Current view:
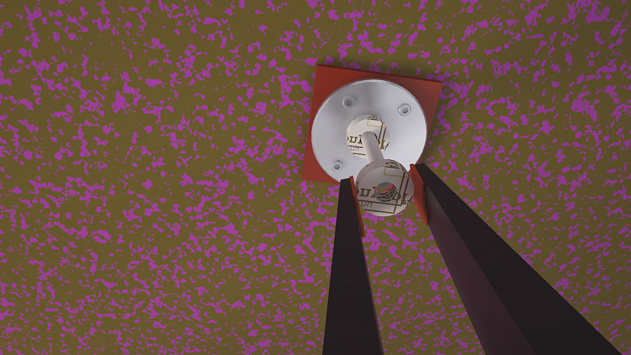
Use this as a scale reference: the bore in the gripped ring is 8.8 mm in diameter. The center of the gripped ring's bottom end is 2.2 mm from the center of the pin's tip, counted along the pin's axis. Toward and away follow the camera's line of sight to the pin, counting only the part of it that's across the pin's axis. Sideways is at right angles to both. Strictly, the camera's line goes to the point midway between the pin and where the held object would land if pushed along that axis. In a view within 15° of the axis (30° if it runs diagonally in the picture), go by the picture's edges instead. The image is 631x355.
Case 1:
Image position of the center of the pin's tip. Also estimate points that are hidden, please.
(383, 181)

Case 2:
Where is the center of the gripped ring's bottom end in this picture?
(382, 183)

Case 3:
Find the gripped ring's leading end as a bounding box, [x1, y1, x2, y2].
[355, 158, 409, 207]

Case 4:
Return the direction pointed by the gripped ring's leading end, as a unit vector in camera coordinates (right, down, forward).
[0.00, -0.44, 0.90]

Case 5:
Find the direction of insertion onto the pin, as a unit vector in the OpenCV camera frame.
[0.00, -0.45, 0.89]

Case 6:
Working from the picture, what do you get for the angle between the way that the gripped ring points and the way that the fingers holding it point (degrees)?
0

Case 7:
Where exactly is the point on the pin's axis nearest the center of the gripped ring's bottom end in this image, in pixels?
(384, 184)

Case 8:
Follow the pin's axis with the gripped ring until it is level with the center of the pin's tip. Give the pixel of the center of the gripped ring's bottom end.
(381, 180)

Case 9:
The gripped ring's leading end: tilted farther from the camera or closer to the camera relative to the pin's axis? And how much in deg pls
1° farther
